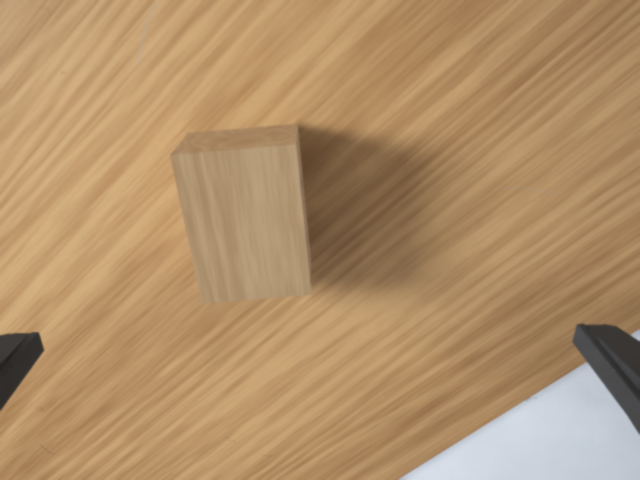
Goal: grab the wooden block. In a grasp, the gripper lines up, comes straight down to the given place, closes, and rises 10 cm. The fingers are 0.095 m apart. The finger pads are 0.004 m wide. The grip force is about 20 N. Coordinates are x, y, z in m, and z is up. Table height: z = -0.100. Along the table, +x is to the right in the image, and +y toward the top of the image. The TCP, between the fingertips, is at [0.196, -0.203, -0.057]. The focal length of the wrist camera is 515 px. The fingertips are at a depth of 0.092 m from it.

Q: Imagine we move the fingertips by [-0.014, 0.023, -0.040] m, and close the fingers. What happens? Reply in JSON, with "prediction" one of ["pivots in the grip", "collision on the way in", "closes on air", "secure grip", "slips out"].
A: {"prediction": "secure grip"}

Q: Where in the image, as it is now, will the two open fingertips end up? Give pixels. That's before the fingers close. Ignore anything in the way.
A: [37, 151] and [453, 148]

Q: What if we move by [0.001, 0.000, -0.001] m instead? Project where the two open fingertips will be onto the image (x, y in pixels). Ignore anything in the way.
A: [54, 335] and [577, 327]
